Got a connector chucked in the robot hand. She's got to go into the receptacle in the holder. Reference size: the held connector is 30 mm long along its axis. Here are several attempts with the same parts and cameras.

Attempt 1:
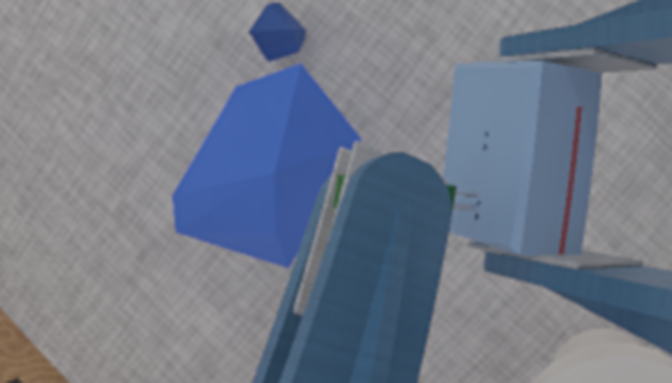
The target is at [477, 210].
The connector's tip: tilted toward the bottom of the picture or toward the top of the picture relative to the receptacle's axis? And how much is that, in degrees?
0°

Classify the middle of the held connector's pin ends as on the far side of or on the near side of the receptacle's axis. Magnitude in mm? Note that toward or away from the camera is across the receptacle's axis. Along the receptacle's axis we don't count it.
Near side, 0.2 mm

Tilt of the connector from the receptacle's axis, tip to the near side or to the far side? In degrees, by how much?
0°

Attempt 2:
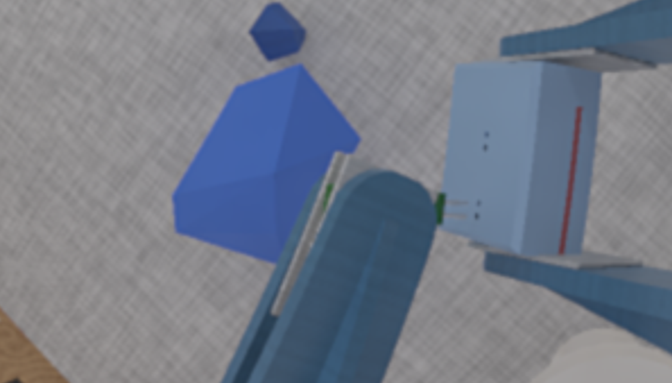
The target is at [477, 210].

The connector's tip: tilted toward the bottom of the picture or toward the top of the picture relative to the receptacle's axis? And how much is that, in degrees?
0°

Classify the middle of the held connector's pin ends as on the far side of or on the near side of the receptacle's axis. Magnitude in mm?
0.0 mm

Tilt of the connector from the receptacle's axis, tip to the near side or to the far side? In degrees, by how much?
0°

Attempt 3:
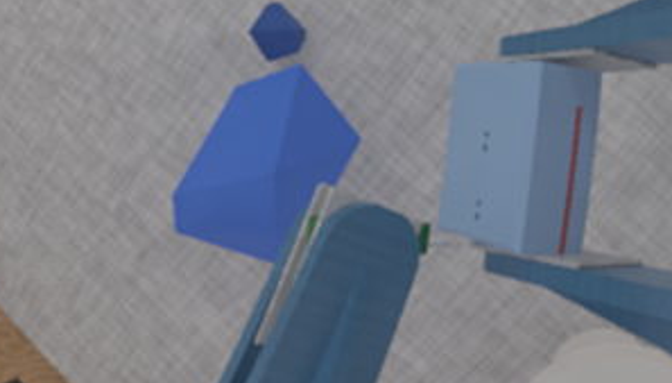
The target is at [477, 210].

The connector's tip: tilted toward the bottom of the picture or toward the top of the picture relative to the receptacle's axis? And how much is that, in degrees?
0°

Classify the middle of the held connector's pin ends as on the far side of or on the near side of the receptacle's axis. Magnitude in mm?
Far side, 2.3 mm

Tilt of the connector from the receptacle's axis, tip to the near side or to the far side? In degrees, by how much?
Near side, 2°

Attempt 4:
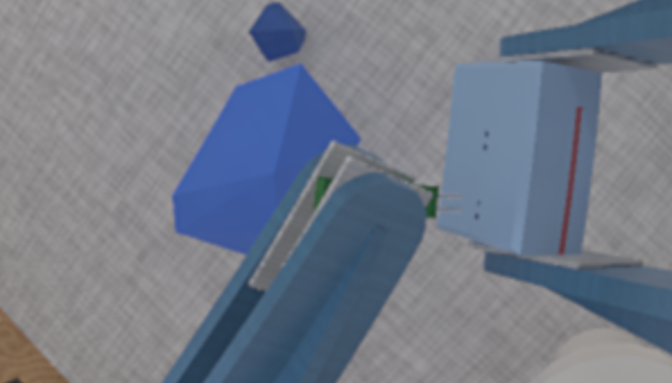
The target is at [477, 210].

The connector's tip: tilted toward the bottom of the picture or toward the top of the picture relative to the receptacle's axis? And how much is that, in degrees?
0°

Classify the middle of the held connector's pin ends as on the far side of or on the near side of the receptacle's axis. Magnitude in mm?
Near side, 0.1 mm

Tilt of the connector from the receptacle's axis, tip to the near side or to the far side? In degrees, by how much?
Near side, 2°

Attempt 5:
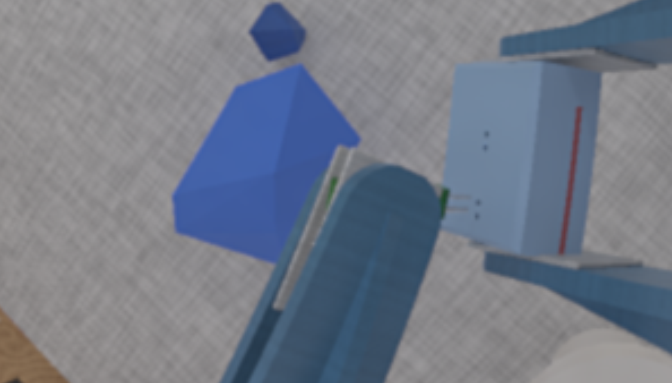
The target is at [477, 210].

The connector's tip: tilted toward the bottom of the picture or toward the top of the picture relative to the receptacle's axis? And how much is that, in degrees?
0°

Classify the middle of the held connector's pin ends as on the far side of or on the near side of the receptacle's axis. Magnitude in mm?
Near side, 0.1 mm

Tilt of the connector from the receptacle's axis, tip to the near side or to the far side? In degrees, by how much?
Far side, 1°

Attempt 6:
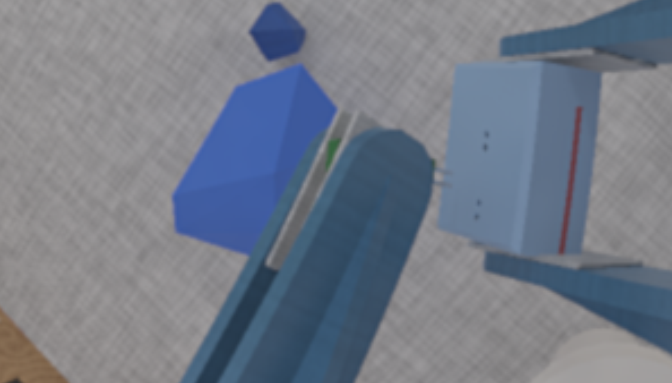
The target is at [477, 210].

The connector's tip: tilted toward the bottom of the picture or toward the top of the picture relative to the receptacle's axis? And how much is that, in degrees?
Down, 5°

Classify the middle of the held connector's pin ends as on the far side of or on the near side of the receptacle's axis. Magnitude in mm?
Far side, 6.0 mm

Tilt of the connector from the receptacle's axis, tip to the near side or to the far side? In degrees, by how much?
Far side, 10°

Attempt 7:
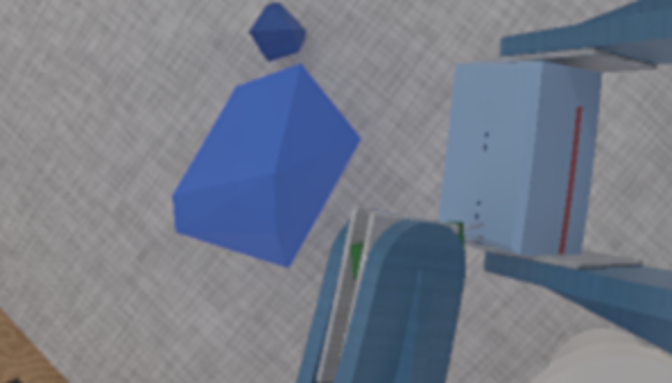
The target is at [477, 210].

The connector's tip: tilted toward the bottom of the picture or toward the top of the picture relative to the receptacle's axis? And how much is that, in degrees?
Up, 12°

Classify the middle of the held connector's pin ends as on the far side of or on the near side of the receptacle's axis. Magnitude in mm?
Near side, 2.7 mm

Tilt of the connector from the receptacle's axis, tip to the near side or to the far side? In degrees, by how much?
Far side, 7°

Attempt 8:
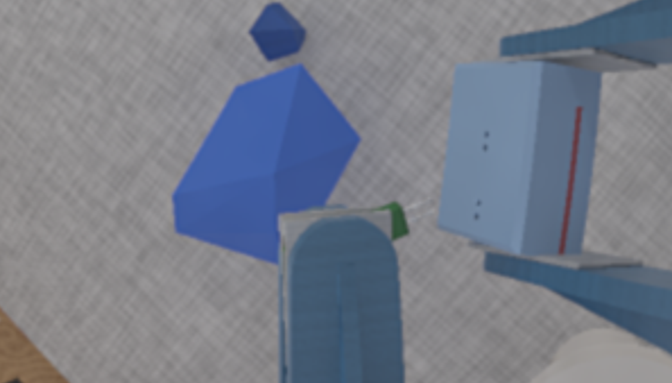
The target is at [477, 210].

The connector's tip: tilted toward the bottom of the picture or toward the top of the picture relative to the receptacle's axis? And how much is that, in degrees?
Up, 25°

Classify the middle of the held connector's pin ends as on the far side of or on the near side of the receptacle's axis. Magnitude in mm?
Far side, 3.3 mm

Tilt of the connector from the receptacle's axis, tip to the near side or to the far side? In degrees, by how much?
Near side, 17°
